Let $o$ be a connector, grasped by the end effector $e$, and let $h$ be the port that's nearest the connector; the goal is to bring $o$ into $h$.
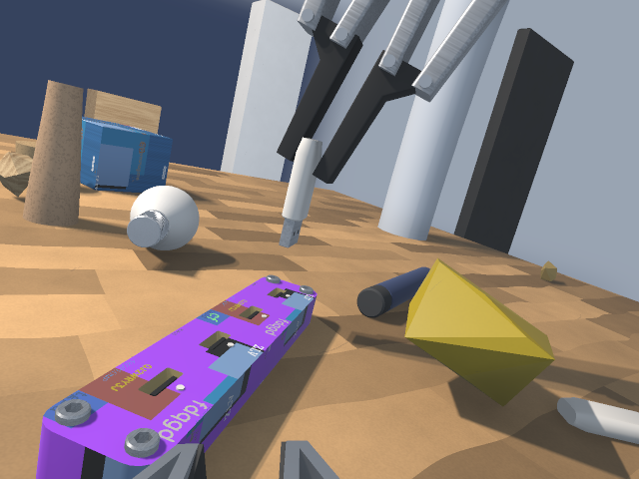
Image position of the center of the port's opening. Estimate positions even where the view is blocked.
[276, 292]
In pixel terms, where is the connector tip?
[288, 244]
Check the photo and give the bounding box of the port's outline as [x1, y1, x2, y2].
[266, 287, 286, 298]
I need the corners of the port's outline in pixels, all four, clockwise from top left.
[266, 294], [276, 287], [286, 290], [277, 298]
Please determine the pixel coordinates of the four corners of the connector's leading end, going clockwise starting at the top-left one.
[278, 245], [287, 239], [297, 242], [288, 248]
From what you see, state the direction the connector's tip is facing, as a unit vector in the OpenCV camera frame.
[-0.24, 0.94, 0.25]
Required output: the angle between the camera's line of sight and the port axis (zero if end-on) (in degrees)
70.0
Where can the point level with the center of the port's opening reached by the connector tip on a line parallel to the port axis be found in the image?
[276, 294]
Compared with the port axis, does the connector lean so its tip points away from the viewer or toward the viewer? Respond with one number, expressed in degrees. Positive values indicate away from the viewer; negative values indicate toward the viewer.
2.4
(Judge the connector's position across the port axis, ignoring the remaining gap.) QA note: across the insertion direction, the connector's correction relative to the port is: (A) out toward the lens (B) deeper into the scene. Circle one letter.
B
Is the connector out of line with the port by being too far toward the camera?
Yes
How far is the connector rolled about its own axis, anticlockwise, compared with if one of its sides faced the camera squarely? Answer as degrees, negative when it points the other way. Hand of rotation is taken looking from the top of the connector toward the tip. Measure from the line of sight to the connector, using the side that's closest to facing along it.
-15.9
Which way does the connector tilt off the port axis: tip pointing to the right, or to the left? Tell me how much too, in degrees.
0.2° left
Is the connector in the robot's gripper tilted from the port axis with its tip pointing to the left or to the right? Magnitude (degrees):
0.2° left
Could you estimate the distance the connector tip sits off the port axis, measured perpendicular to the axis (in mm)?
2.6
